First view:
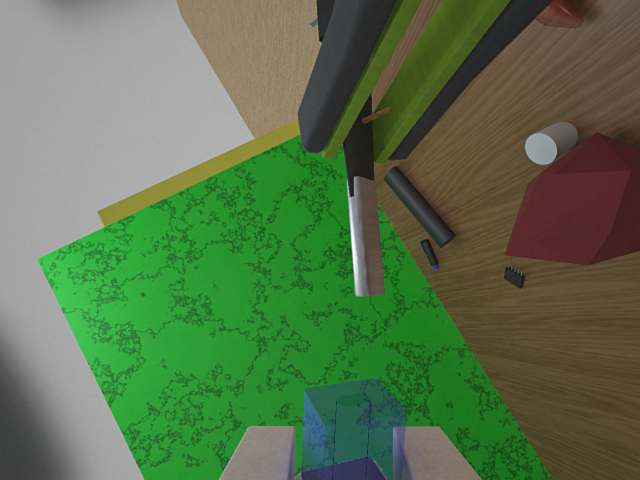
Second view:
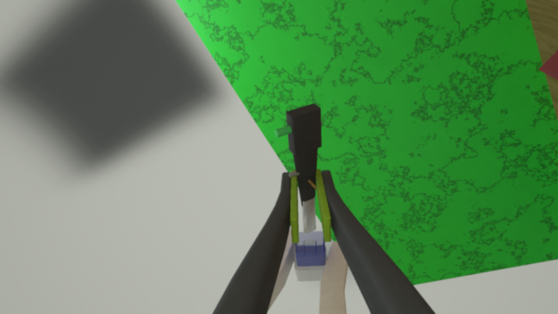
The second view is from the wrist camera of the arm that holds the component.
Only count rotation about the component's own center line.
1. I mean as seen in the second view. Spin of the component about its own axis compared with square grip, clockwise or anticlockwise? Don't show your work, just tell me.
Anticlockwise
